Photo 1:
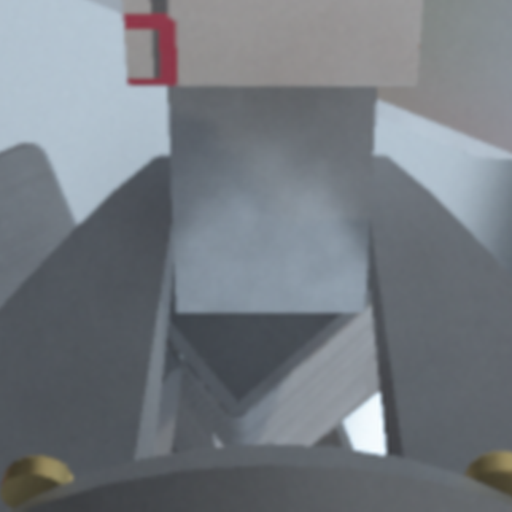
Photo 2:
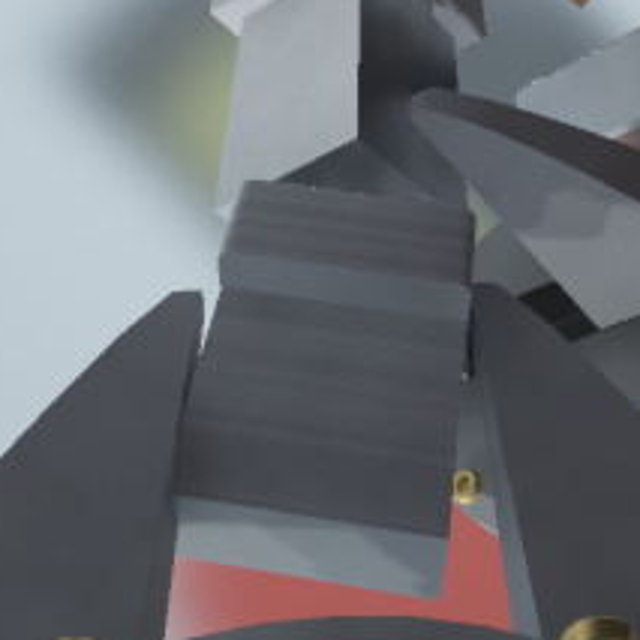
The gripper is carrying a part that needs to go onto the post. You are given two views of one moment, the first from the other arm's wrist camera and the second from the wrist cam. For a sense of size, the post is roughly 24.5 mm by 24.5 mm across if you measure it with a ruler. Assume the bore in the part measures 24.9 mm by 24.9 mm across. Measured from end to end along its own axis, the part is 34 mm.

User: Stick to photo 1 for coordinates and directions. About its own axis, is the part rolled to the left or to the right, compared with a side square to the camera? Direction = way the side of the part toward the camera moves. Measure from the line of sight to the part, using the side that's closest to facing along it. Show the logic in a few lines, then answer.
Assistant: Across its leading end, its midline runs from [171, 346] to [326, 226]
Square to the camera, that would run from [155, 300] to [350, 264]
So it's rolled about 32° to the right
Final answer: Right
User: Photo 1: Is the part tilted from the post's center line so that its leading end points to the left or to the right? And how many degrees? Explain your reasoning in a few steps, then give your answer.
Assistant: Leading end at [253, 282]
30 mm back along its center line: [270, 406]
If it were straight, that would be at [254, 428]
The difference has a component of 16.5 px to the right
At about 6.26 px/mm, that's 16.5 / 6.26 = 2.6 mm
Its tail end leans asin(2.6 / 30) = 5° that way, so its leading end points to the left
Final answer: Left, 5°
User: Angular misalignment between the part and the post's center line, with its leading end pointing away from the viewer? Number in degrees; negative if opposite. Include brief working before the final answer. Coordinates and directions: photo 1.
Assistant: Leading end at [253, 282]
30 mm back along its center line: [270, 406]
If it were straight, that would be at [254, 428]
The difference has a component of 20.4 px away from the viewer
At about 5.82 px/mm, that's 20.4 / 5.82 = 3.5 mm
Its tail end leans asin(3.5 / 30) = 7° that way, so its leading end points toward the viewer
Final answer: -7
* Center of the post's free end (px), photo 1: [271, 242]
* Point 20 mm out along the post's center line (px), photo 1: [270, 346]
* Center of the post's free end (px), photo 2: [343, 220]
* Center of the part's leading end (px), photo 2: [356, 263]
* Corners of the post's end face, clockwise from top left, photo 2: [213, 211], [356, 137], [470, 229], [331, 290]
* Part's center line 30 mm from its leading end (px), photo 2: [310, 509]
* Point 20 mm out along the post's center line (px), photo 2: [338, 363]
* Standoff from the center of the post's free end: 7.6 mm
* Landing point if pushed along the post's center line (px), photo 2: [357, 213]
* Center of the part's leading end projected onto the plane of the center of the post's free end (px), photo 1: [253, 241]
